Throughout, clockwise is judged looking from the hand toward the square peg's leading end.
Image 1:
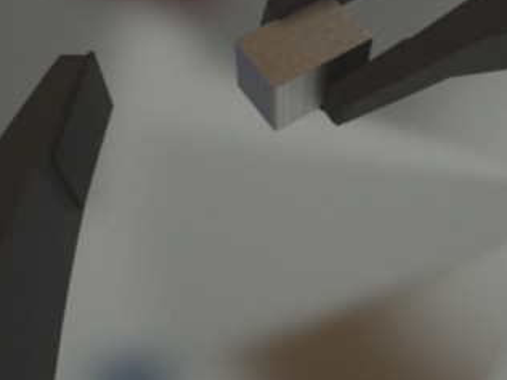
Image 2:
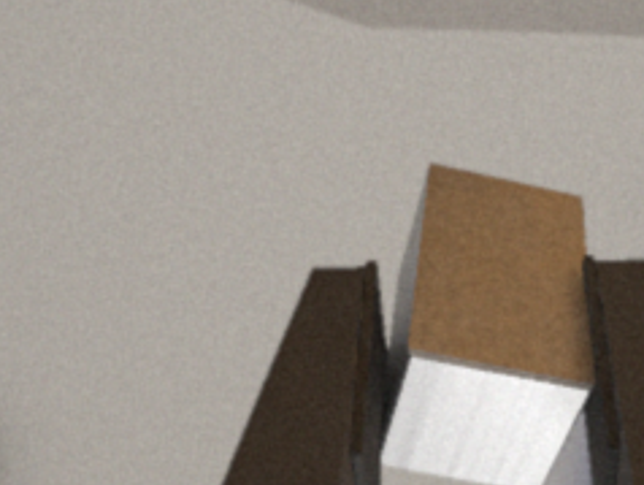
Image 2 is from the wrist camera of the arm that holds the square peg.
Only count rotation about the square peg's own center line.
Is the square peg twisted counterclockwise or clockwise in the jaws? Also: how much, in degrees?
clockwise, 15°
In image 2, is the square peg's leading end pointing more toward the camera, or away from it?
away
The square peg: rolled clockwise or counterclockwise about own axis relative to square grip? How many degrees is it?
clockwise, 15°
